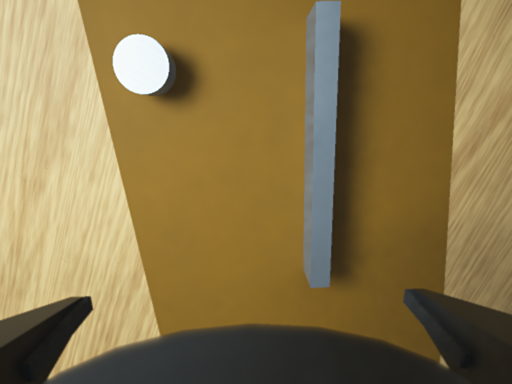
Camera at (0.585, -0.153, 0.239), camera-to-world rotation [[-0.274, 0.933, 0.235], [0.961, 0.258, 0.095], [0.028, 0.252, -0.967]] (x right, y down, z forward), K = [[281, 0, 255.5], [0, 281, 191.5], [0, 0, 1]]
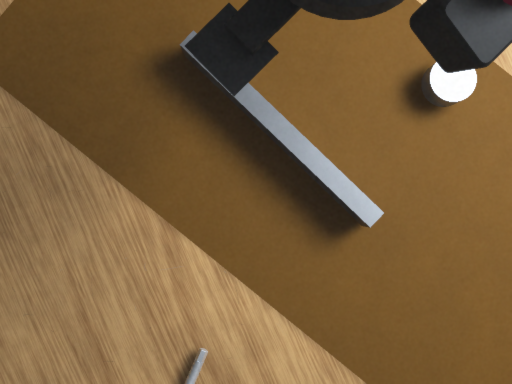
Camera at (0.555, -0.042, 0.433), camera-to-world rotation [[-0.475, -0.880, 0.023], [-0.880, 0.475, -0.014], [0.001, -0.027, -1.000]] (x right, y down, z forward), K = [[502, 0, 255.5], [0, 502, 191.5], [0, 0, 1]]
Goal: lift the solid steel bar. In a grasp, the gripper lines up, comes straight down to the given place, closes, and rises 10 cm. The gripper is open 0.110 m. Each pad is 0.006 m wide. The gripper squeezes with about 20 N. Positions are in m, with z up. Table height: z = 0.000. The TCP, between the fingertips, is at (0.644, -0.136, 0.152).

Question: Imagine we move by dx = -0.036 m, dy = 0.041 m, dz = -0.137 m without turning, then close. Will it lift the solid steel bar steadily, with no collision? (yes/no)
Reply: yes

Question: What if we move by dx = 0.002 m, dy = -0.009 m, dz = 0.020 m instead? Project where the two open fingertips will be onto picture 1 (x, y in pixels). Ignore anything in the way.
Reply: (22, 346) and (410, 335)

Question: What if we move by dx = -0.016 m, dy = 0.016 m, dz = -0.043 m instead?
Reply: (176, 226) and (398, 222)

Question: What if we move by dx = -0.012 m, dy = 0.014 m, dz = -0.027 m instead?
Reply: (163, 247) and (411, 242)

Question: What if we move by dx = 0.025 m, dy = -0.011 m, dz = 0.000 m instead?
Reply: (52, 353) and (349, 345)

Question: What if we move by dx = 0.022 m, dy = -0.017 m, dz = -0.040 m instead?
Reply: (93, 282) and (313, 277)

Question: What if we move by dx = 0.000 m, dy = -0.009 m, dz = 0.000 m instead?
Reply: (66, 296) and (380, 289)

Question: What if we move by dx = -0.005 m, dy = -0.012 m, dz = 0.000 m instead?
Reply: (60, 283) and (378, 276)
